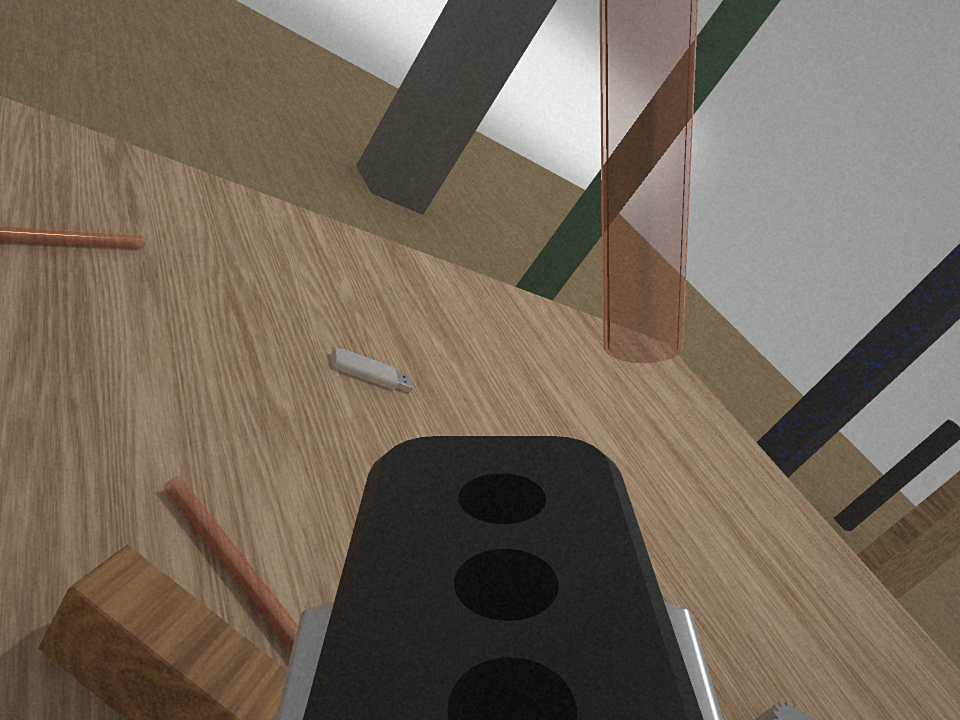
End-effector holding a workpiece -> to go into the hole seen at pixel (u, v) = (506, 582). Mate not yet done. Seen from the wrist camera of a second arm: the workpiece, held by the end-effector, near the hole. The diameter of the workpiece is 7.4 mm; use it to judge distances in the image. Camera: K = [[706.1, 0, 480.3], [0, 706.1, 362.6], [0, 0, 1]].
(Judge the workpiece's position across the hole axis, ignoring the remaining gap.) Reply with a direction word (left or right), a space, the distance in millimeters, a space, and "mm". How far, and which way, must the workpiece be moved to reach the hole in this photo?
left 11.3 mm

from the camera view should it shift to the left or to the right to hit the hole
to the left

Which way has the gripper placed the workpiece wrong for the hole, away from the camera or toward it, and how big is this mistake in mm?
Away from the camera, 12.3 mm.

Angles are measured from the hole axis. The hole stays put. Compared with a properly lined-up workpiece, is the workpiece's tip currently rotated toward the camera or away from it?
The tip is rotated 3° away from the camera.

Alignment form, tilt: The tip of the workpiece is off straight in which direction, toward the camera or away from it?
The tip is off straight by 3° away from the camera.

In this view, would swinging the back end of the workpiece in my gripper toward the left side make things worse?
Yes
